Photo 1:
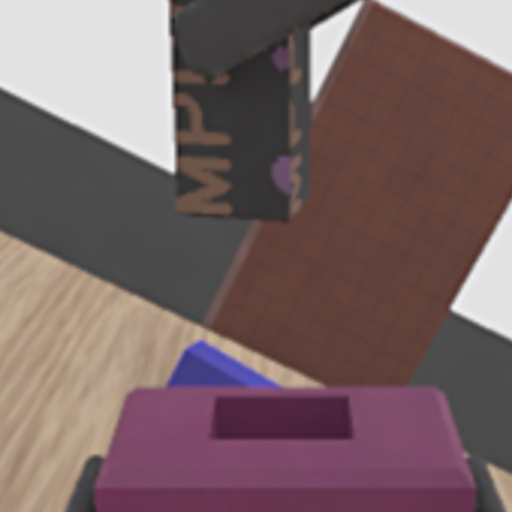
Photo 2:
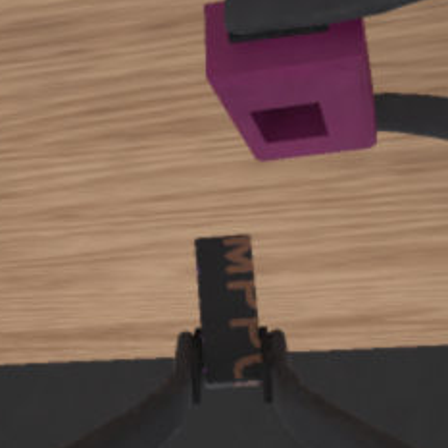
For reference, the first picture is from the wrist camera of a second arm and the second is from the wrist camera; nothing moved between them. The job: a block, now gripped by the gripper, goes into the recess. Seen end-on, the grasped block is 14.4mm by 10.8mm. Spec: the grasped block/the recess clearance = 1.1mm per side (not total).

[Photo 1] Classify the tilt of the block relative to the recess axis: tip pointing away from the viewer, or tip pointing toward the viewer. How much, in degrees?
away, 3 degrees
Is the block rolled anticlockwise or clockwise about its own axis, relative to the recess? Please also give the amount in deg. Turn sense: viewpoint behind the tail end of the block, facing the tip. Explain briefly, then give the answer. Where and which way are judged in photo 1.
Across its tip, its midline runs from (195, 205) to (296, 211)
Matched to the recess, that would run from (192, 208) to (297, 208)
So it's rolled about 14° clockwise
Final answer: clockwise, 14 degrees
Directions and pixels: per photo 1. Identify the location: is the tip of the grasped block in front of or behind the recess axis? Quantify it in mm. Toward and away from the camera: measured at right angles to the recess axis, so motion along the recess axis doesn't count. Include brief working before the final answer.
Photo 1: tip at (245, 208), recess at (281, 417)
Photo 2: tip at (222, 244), recess at (290, 124)
Let g be the gap along the axis, d the offset away from photo 1's camera, and s the offset to the right in photo 1
s ≈ -4.3 mm
In photo 1 it looks 26.2 mm out along the axis: 0.92 g + 0.39 d + 0.01 s = 26.2
In photo 2 it looks -15.0 mm across the axis (right is positive): -0.99 d - 0.16 s = -15.0
Solving: g = 21.8 mm, d = 15.8 mm
Final answer: behind, 15.8 mm
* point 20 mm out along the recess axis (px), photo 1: (281, 255)
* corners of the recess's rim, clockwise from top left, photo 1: (215, 396), (348, 396), (354, 439), (208, 439)
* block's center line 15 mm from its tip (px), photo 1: (243, 87)
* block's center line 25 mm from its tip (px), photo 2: (232, 369)
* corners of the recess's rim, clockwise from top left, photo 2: (249, 111), (318, 102), (329, 135), (266, 143)
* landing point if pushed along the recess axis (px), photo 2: (219, 142)
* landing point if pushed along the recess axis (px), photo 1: (247, 370)
